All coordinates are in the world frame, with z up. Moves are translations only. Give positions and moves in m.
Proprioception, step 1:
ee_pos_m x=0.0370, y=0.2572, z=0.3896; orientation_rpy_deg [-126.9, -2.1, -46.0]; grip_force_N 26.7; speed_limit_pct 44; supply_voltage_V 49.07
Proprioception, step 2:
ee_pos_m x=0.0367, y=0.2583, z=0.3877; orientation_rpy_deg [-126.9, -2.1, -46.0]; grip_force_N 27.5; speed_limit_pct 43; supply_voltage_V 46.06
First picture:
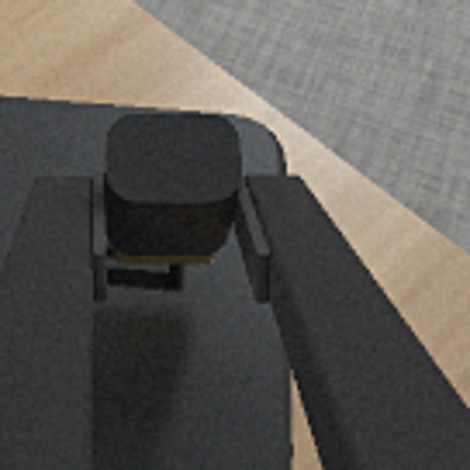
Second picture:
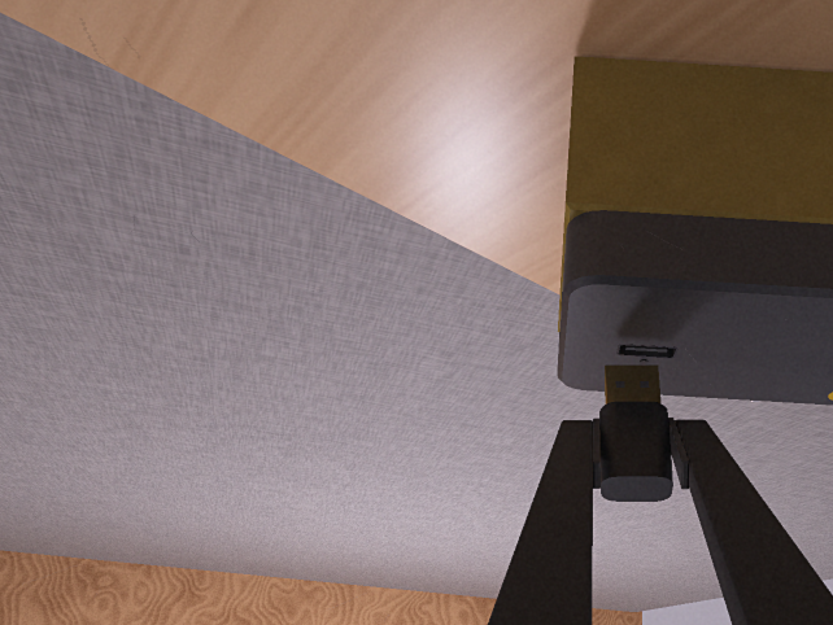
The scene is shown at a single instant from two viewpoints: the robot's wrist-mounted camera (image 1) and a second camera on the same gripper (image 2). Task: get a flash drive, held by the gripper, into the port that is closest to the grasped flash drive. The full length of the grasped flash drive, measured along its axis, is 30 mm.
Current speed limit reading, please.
43%
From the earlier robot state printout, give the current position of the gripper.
x=0.0367, y=0.2583, z=0.3877
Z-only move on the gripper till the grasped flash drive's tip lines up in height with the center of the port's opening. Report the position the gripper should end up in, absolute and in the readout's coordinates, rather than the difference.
x=0.0367, y=0.2583, z=0.3827
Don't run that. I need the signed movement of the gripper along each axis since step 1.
x=-0.0003, y=0.0011, z=-0.0019
